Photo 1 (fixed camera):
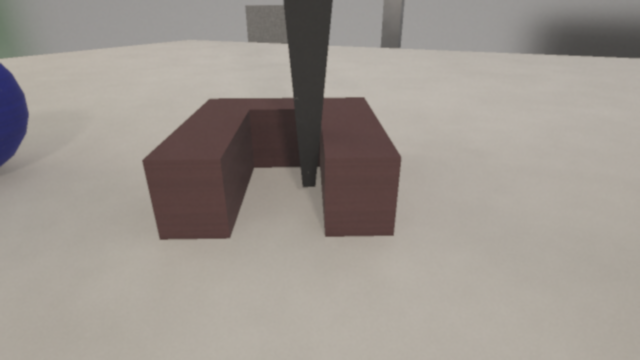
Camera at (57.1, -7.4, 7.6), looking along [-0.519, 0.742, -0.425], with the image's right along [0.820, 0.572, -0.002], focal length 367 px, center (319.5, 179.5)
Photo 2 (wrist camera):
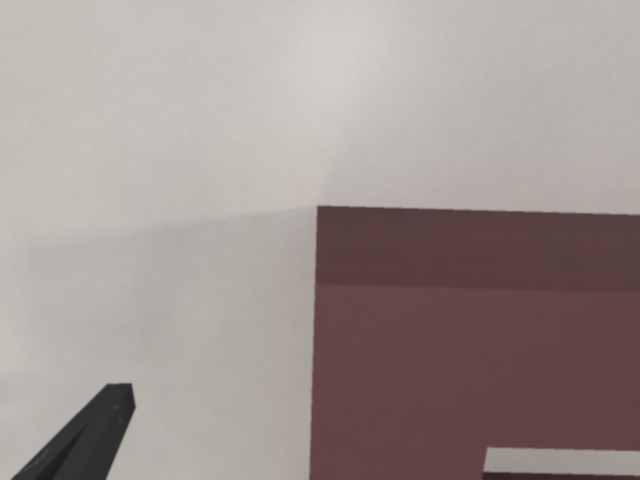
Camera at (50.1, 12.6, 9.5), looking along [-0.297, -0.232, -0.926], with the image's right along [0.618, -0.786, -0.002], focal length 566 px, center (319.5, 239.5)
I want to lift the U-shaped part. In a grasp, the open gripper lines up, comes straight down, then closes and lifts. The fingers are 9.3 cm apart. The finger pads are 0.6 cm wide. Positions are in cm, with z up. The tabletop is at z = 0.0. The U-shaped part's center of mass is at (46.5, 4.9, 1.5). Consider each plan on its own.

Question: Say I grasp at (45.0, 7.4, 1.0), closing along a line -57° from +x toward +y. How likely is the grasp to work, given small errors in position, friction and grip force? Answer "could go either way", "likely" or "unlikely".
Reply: likely

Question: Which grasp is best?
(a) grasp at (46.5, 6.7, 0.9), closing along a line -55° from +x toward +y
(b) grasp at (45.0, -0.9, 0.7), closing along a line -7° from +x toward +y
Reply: (a)
